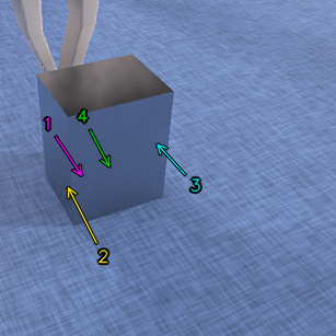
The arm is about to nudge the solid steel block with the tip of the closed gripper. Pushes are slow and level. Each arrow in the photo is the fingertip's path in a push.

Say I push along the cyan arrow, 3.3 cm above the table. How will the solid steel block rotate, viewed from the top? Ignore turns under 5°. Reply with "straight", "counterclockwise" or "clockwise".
counterclockwise
